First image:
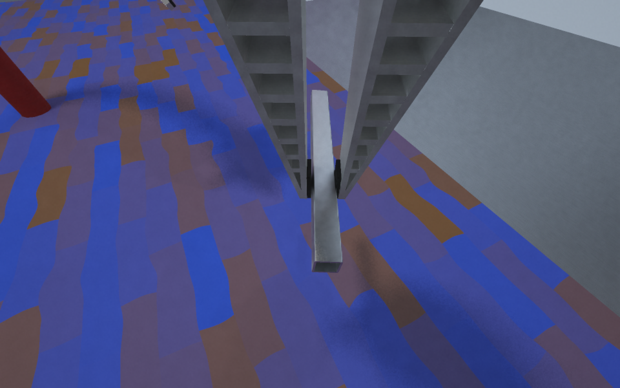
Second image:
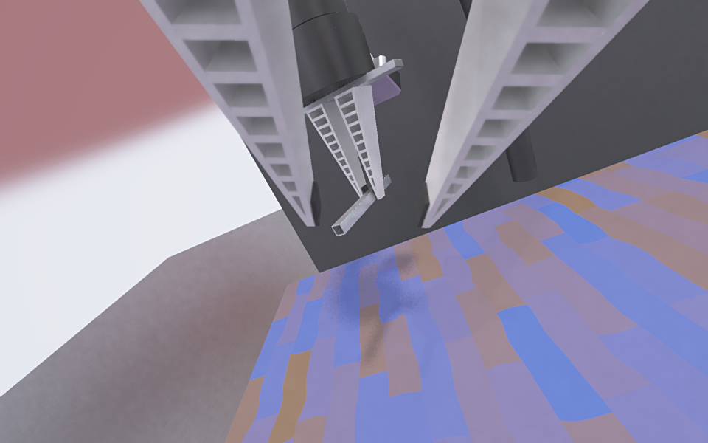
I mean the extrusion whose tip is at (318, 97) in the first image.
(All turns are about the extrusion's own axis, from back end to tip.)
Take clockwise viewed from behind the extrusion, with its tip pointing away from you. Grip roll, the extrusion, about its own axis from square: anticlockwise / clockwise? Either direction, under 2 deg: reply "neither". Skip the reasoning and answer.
clockwise

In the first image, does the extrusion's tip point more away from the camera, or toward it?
away
